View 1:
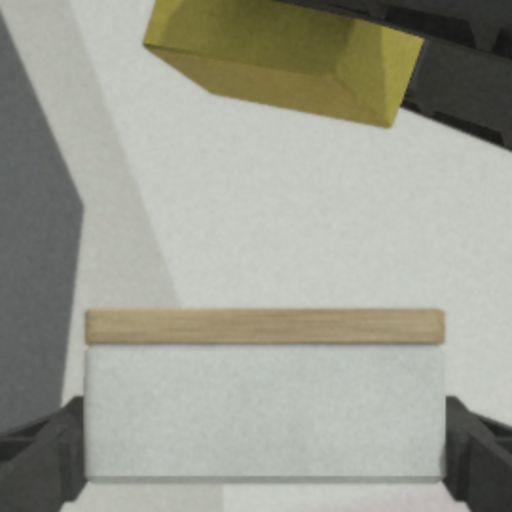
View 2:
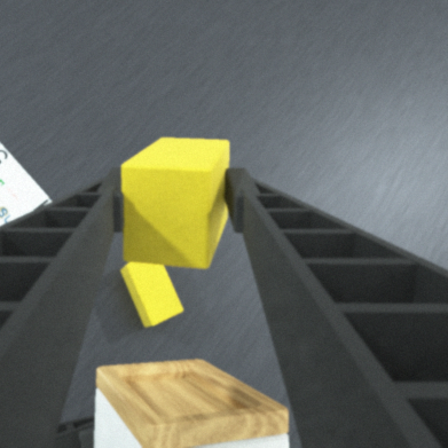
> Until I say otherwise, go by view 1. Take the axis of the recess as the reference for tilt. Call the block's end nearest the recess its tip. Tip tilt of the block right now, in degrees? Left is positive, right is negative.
+19°

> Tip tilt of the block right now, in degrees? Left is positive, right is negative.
+19°

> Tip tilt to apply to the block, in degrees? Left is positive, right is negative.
-19°

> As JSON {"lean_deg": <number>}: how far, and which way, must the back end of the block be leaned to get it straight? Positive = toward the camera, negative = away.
{"lean_deg": -8}

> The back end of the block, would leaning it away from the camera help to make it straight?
Yes

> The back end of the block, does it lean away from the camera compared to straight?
No
